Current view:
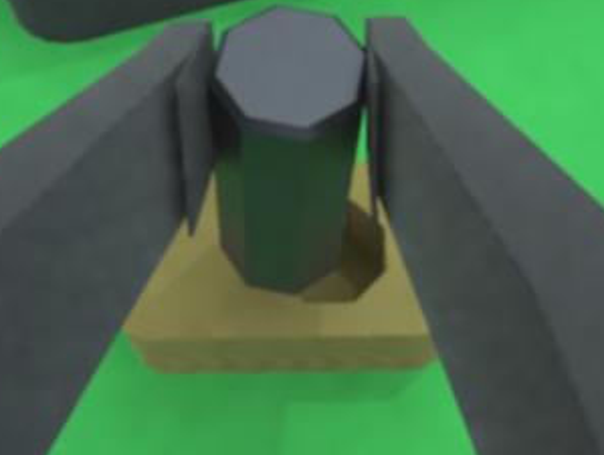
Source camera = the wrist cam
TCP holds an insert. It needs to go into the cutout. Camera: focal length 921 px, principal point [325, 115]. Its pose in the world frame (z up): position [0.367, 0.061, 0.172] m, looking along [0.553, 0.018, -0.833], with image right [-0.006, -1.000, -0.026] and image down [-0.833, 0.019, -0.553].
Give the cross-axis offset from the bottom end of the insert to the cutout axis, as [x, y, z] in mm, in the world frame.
[1.3, -8.0, 0.0]
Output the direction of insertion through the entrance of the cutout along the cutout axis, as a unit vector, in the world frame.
[0.00, 0.00, -1.00]
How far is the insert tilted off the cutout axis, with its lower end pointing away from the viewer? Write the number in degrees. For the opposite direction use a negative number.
1
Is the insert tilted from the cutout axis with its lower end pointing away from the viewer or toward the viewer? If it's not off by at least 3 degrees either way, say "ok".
ok
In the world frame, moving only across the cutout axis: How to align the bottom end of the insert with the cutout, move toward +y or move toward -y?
-y
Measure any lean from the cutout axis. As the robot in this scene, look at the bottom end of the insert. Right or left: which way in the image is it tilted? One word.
left
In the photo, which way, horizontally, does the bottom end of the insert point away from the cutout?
Left
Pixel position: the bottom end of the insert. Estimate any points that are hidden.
[282, 240]
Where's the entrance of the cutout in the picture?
[329, 249]
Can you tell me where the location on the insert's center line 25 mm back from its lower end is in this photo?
[286, 169]
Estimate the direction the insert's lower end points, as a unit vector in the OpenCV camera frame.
[-0.06, 0.54, 0.84]
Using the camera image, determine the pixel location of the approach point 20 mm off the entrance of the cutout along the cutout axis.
[326, 196]
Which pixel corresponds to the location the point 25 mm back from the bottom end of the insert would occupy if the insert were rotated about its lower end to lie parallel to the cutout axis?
[272, 167]
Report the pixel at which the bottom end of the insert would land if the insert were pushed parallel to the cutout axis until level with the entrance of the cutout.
[285, 256]
